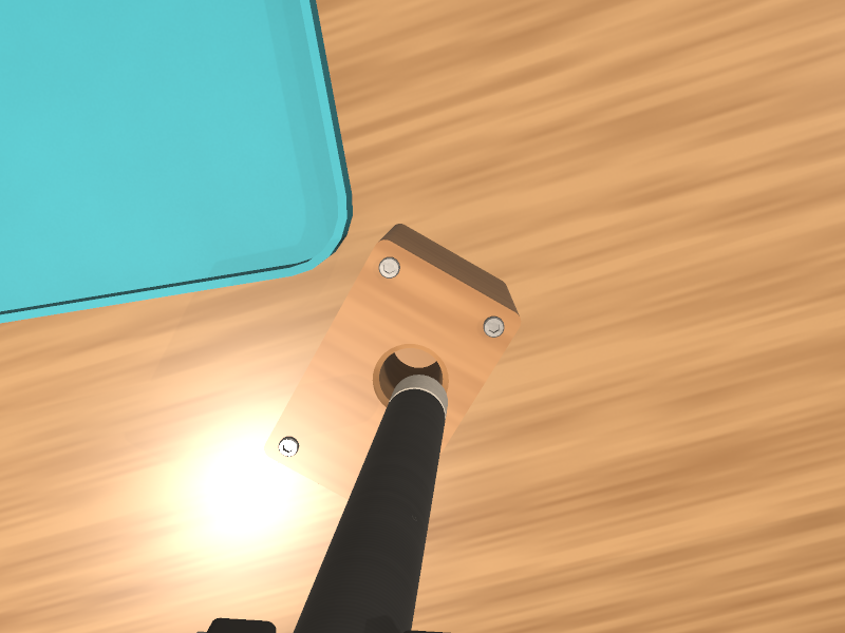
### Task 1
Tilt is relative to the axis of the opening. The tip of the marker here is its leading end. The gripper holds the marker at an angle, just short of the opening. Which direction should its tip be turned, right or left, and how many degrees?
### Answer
Left, 3 degrees
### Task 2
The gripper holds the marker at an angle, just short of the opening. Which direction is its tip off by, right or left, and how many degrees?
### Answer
Right, 3 degrees
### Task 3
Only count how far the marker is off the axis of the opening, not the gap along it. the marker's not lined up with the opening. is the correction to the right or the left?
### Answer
to the left
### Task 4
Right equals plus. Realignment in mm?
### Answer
-3.0 mm
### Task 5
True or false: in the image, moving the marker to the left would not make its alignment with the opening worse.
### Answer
True
